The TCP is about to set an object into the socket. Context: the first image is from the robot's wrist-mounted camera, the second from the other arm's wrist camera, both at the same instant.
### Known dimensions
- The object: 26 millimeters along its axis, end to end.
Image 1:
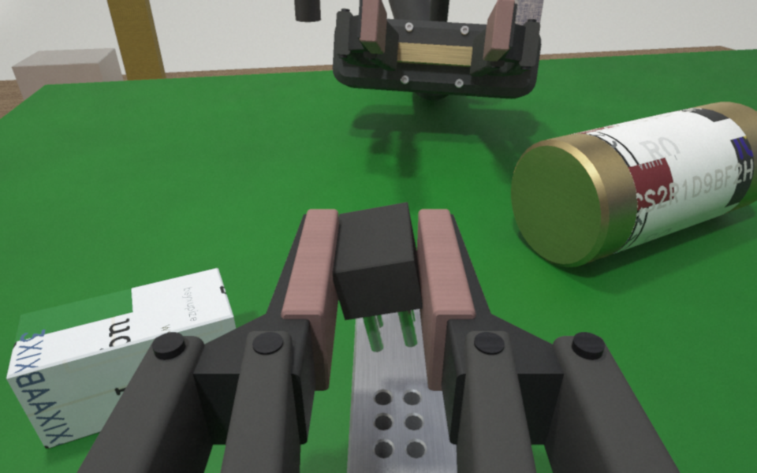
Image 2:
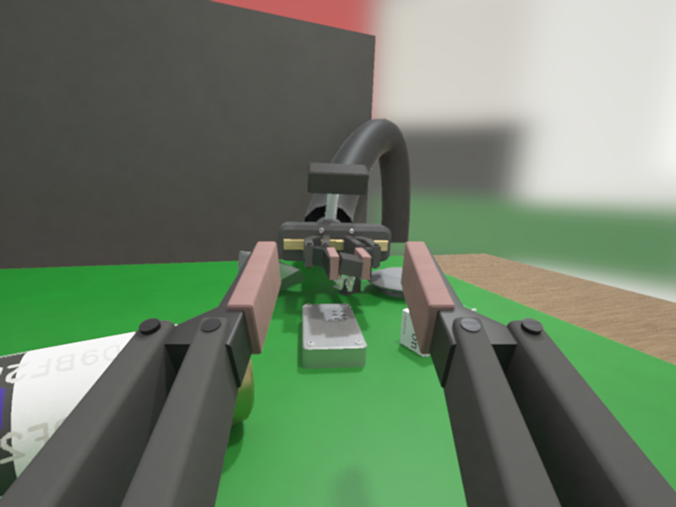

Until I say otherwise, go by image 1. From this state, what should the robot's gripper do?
Swing the object's top 11° right, pivoting on its lower end. Shift the object 2 mm right and 8 mm to the near side. Then push it straight in.
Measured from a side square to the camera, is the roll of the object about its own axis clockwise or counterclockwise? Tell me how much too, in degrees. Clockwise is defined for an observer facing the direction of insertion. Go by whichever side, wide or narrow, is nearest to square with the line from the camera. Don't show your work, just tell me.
7° clockwise
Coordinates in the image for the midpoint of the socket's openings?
(398, 421)
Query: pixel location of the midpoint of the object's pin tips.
(393, 322)
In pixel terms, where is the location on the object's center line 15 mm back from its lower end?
(381, 273)
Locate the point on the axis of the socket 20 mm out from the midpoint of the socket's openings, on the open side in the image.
(400, 367)
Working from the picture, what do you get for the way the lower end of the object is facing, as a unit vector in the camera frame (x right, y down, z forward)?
[0.19, 0.84, 0.51]
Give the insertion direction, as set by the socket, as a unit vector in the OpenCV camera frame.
[0.00, 0.85, 0.53]
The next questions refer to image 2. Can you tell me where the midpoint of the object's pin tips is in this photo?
(343, 286)
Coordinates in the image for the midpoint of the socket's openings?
(339, 314)
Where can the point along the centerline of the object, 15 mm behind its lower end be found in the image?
(347, 269)
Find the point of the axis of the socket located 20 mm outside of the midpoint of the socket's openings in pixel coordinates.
(340, 292)
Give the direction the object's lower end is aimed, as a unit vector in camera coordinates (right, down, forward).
[-0.23, 0.96, 0.19]
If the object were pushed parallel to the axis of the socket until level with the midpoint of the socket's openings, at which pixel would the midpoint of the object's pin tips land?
(342, 317)
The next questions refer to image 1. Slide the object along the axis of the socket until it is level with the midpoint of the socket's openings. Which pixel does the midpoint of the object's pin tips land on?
(391, 397)
